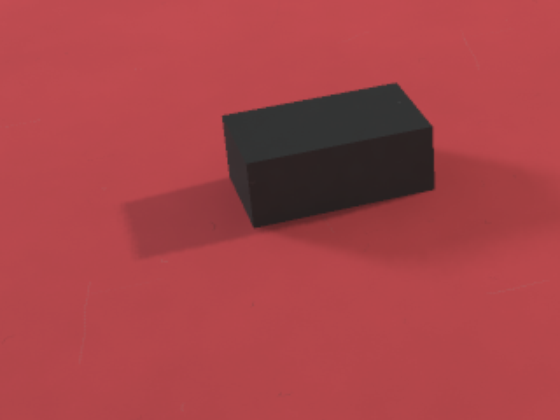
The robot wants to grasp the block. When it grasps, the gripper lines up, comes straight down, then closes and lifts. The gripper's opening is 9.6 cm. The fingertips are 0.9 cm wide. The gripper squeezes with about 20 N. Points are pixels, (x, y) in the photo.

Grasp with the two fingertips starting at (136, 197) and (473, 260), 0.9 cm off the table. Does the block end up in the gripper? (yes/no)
no
